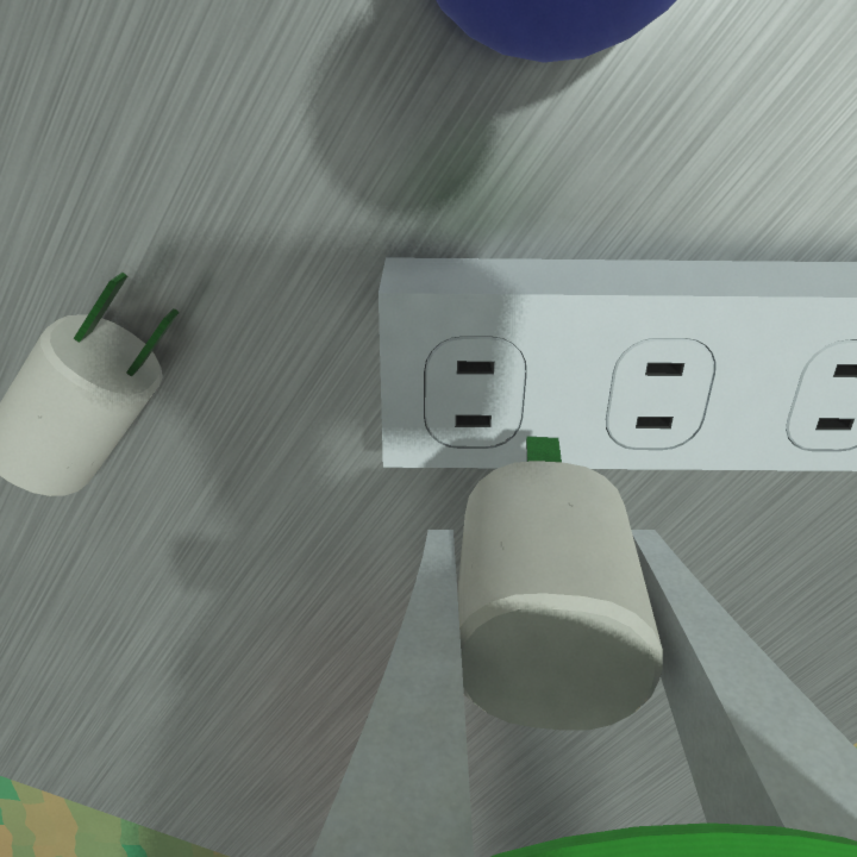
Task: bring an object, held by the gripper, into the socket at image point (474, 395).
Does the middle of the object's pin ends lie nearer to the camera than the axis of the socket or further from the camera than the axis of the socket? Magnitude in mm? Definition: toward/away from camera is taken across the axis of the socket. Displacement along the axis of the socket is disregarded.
12.9 mm further
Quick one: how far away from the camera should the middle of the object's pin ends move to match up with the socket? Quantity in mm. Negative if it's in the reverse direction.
-12.9
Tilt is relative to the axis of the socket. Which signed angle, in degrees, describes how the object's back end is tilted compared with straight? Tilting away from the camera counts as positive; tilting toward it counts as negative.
-2°
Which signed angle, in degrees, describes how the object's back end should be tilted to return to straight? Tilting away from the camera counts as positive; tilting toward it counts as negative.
+2°
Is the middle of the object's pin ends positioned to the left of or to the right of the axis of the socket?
right
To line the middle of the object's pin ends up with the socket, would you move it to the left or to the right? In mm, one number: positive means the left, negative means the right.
10.2
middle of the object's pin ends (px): (539, 466)
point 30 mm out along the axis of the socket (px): (484, 472)
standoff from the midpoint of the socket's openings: 12.0 mm
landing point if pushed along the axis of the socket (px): (531, 436)
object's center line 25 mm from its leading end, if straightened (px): (561, 545)
